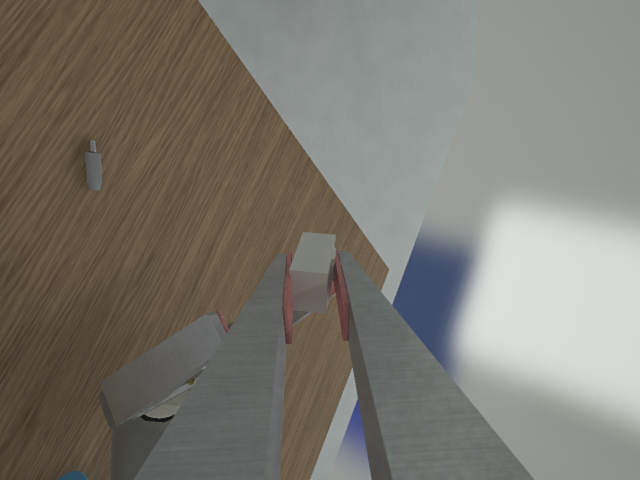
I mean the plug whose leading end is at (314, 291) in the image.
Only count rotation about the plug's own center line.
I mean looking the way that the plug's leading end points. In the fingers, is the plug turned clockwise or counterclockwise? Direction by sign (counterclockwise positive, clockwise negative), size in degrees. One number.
-11

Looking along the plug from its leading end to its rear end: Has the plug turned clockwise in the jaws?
No

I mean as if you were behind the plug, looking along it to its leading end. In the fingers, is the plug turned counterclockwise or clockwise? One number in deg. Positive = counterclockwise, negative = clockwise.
-11

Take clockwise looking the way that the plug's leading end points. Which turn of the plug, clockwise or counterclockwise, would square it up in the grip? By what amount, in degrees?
11° counterclockwise
